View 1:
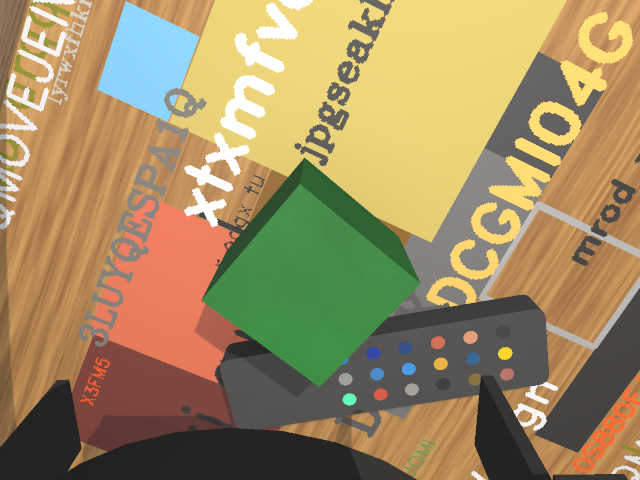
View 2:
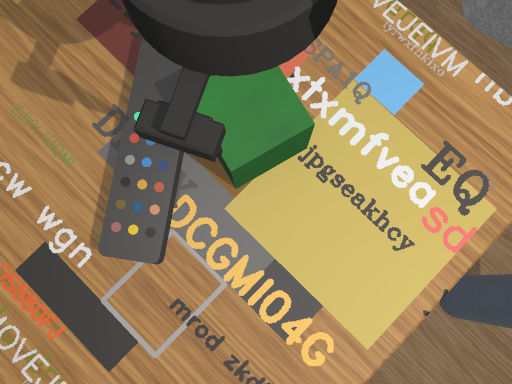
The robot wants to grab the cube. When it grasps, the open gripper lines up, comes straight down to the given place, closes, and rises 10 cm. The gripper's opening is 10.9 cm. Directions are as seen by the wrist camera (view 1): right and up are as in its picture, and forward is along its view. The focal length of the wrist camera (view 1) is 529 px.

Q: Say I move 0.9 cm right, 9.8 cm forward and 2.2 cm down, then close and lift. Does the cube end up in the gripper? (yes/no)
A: no
